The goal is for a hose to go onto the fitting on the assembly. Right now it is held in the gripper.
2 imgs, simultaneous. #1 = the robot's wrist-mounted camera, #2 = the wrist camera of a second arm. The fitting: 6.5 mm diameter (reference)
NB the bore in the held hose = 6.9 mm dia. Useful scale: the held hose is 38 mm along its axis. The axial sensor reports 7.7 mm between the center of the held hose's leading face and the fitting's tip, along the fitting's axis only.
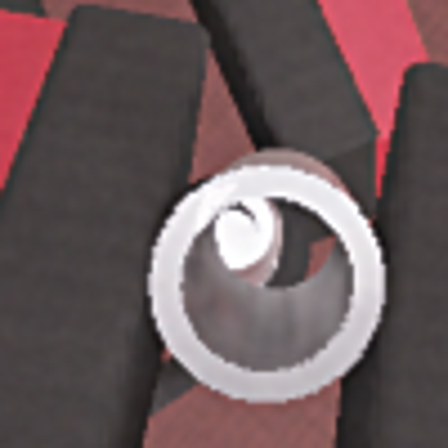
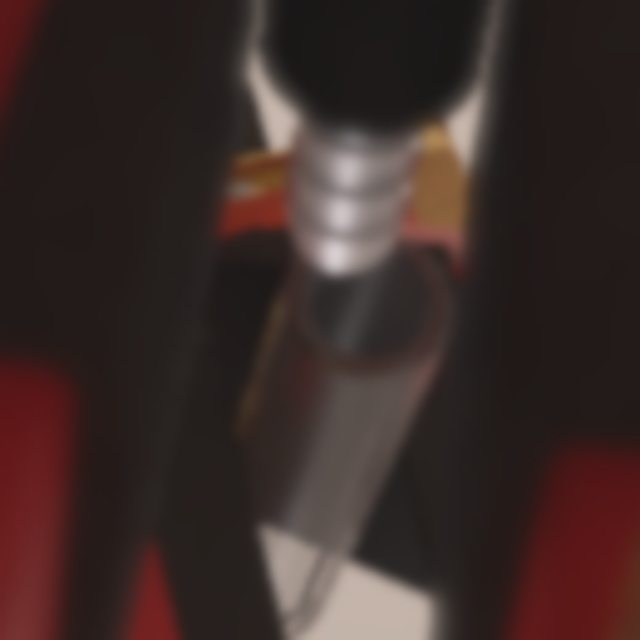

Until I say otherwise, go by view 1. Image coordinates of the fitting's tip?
(231, 226)
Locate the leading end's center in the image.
(276, 229)
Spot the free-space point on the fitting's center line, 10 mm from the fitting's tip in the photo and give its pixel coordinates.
(231, 203)
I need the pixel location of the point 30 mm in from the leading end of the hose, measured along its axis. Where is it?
(270, 268)
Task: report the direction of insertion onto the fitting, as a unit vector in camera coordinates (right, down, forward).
[-0.08, 0.26, 0.96]
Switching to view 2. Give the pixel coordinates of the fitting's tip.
(343, 230)
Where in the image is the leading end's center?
(370, 298)
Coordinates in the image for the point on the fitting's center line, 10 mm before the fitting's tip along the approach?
(324, 352)
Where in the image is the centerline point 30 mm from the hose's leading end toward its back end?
(281, 527)
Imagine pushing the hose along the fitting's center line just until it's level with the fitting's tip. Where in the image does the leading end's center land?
(386, 203)
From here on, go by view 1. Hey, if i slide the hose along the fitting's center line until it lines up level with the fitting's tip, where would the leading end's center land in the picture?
(274, 245)
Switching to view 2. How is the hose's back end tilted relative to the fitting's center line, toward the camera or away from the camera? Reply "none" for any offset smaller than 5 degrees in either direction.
away
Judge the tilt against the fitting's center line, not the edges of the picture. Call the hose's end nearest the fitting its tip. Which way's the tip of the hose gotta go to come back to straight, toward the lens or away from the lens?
Away
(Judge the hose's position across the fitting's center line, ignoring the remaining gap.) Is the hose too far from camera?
Yes
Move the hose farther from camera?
No
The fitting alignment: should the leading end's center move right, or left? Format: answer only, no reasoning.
left
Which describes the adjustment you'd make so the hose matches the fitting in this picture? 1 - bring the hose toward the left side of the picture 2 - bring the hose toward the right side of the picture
1
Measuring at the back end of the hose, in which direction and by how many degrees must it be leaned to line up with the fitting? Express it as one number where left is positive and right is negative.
-5.8°
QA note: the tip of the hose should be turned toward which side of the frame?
Left
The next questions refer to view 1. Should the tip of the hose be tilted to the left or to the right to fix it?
The tip should be tilted to the left.
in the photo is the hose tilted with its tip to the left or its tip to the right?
right
